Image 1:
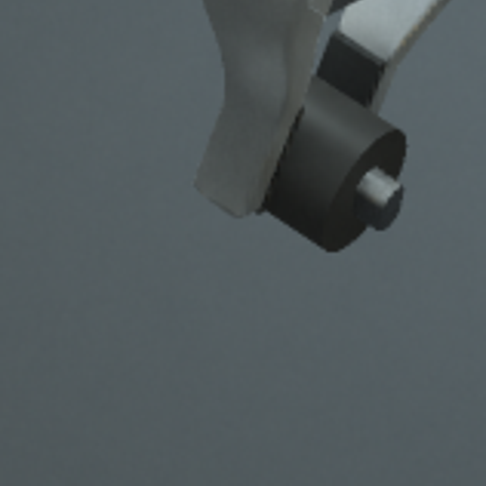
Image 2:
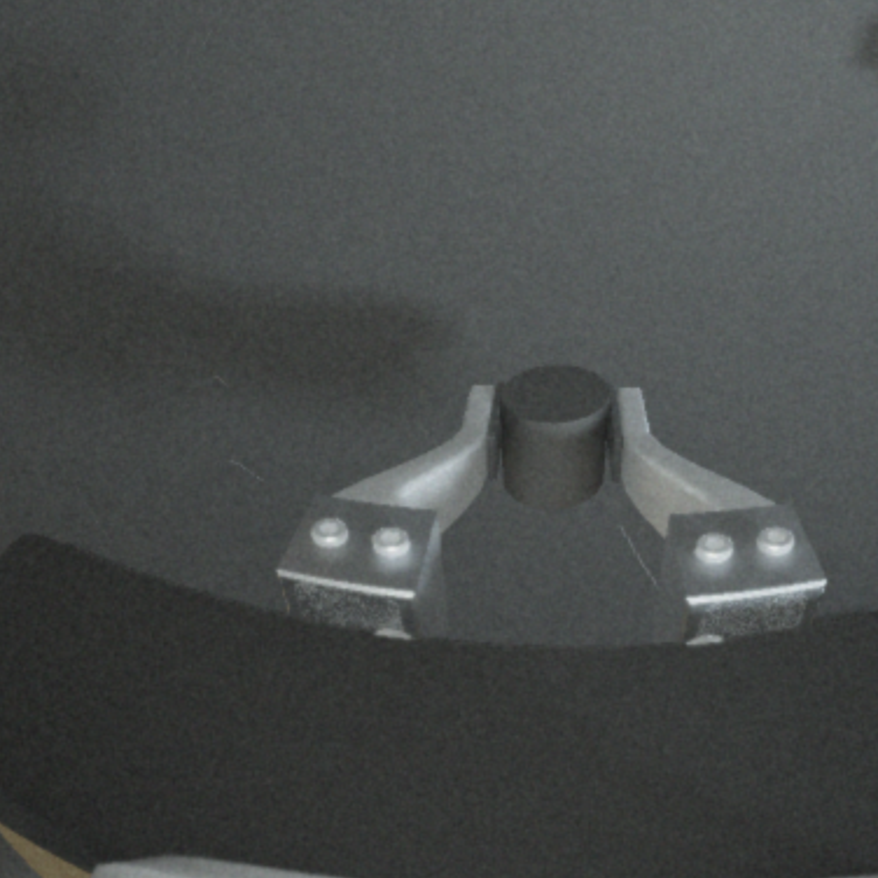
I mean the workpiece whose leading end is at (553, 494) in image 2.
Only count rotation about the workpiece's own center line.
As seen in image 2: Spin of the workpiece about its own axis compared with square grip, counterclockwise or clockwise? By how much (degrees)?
Clockwise, 16.9°
